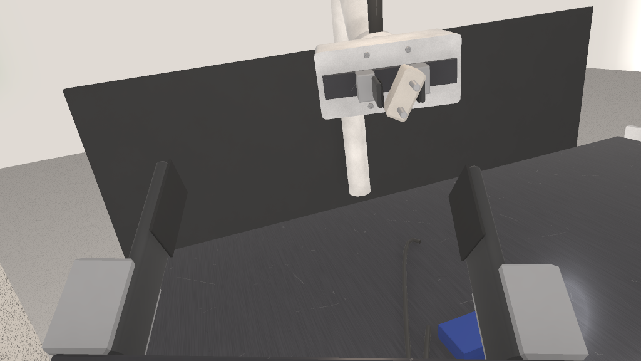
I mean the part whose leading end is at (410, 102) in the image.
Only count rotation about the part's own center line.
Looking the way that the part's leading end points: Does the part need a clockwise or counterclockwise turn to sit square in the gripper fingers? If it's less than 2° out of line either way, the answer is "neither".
clockwise

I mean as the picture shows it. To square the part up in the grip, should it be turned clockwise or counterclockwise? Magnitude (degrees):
counterclockwise, 28°

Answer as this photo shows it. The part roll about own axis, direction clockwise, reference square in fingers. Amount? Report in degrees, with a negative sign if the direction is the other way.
28
